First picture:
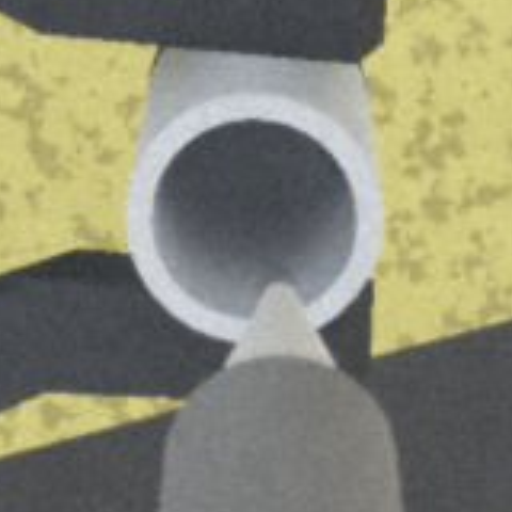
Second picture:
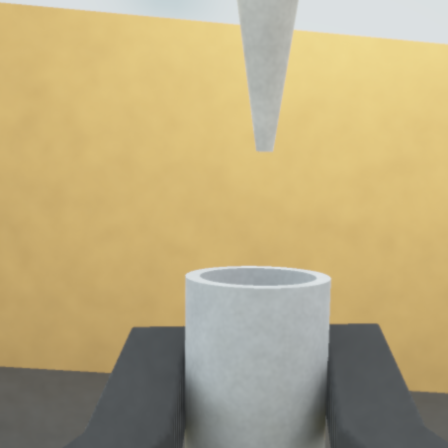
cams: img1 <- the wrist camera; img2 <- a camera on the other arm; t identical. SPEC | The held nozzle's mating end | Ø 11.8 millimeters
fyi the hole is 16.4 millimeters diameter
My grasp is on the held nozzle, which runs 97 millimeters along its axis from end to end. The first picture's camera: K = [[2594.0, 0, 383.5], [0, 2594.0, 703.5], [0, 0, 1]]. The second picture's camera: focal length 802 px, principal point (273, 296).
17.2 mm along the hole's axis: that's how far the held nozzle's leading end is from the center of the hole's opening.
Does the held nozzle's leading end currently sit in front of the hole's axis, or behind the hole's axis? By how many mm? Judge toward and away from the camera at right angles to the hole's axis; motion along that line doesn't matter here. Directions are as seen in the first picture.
behind, 0.6 mm

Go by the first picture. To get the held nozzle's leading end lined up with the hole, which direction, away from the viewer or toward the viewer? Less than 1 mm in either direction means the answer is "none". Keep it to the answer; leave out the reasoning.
none

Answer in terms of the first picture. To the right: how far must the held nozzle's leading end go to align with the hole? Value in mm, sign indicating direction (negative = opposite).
-2.0

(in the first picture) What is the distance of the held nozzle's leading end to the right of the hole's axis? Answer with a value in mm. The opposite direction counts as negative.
2.0
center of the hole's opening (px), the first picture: (254, 221)
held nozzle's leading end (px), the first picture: (280, 297)
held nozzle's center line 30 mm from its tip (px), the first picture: (280, 449)
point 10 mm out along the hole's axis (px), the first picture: (253, 260)
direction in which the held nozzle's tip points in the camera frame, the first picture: [-0.04, -0.46, 0.89]
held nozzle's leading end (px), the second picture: (264, 151)
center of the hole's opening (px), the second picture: (258, 276)
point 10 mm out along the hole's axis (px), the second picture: (259, 204)
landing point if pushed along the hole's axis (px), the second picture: (262, 274)
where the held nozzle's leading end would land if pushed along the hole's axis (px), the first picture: (279, 228)

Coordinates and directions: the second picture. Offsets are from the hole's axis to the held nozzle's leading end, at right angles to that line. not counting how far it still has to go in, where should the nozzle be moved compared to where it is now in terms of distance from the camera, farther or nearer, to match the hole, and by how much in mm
nearer, 2.0 mm

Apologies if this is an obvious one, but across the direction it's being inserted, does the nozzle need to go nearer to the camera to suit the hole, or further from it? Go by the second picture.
nearer
